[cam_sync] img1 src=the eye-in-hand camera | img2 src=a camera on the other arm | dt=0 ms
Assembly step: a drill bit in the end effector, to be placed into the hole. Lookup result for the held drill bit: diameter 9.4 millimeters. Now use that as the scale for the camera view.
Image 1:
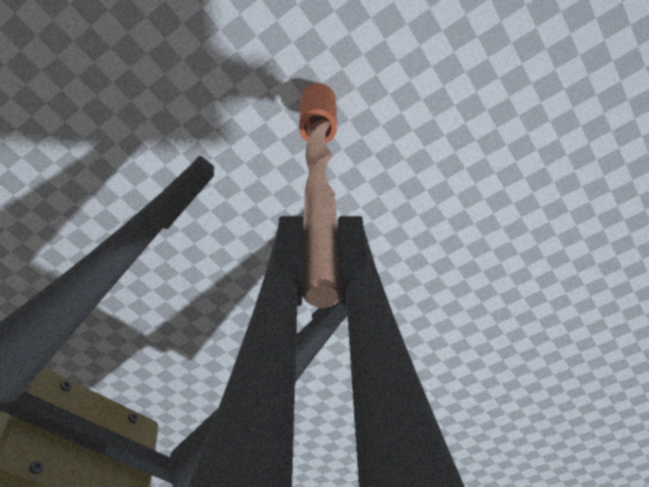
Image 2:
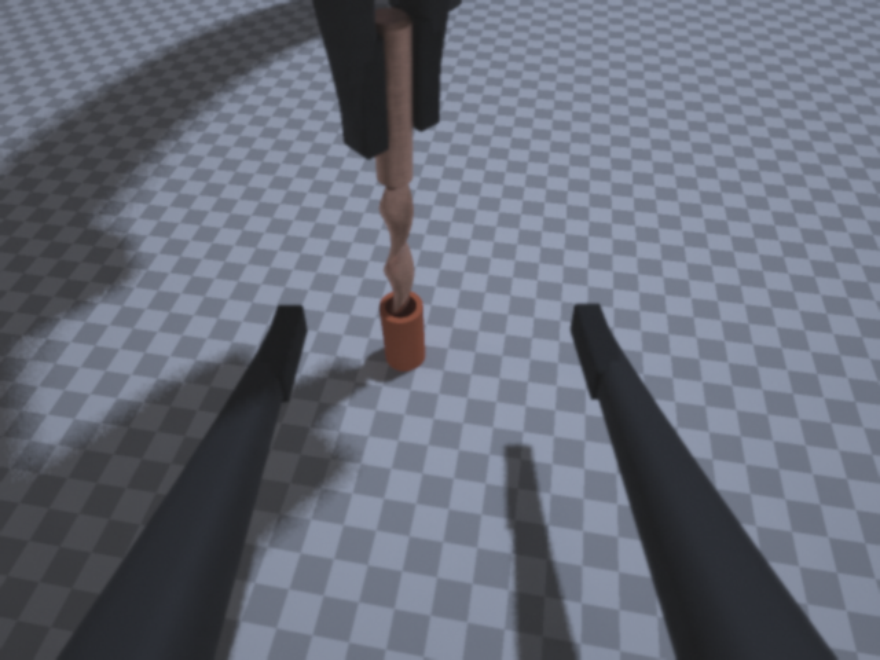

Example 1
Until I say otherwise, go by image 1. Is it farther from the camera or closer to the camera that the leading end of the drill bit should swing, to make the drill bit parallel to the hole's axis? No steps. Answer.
Farther
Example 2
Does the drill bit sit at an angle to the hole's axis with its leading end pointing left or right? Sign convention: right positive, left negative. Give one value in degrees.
-1
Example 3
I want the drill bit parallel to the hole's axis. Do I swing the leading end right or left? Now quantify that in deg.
Right, 1°
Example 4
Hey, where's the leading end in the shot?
[318, 126]
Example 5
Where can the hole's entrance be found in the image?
[318, 127]
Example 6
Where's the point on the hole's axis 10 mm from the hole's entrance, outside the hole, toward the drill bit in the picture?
[317, 139]
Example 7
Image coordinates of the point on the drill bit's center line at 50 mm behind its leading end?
[320, 205]
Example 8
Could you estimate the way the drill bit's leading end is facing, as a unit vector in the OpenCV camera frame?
[-0.01, -0.62, 0.78]
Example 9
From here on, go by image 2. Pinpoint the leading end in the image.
[400, 304]
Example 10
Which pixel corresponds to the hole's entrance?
[400, 305]
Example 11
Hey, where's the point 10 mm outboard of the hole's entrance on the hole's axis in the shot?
[398, 284]
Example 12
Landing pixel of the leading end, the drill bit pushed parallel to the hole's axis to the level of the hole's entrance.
[400, 304]
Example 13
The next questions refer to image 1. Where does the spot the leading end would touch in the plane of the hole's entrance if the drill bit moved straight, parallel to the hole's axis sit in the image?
[318, 126]
